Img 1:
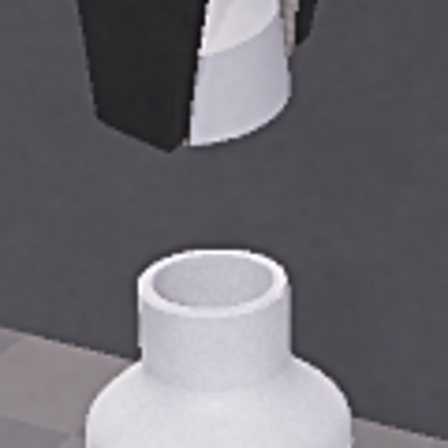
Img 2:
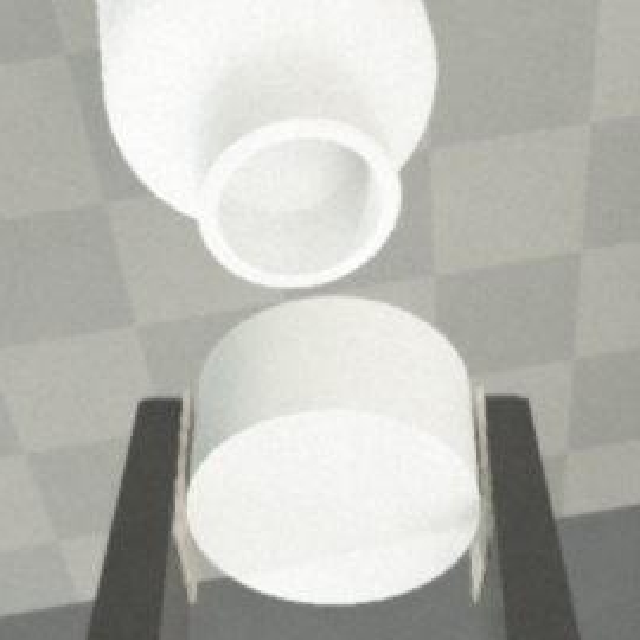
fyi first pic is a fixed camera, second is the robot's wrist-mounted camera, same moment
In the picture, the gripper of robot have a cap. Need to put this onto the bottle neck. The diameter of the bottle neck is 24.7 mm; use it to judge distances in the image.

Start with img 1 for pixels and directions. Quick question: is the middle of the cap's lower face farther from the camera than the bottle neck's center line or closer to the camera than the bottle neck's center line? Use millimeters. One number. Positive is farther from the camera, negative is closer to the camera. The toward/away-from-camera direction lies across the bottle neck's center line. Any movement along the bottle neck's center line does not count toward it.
-1.0
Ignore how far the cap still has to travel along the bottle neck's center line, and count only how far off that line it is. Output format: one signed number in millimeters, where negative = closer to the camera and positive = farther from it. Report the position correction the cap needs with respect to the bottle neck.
1.0
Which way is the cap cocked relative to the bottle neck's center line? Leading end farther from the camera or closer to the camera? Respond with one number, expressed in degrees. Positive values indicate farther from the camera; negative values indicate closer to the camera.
+7.1
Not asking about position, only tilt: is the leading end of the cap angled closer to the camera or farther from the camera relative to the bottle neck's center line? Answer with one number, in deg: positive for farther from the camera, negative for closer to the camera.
+7.1
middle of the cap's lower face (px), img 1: (202, 99)
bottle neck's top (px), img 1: (213, 280)
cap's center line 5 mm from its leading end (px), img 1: (198, 72)
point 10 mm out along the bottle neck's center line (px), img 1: (210, 225)
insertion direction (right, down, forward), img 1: [0.02, 0.88, 0.48]
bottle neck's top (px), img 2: (300, 209)
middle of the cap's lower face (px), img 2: (333, 399)
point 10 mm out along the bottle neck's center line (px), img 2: (312, 261)
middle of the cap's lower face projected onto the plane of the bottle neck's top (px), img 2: (291, 211)
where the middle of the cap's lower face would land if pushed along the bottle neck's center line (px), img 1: (209, 283)
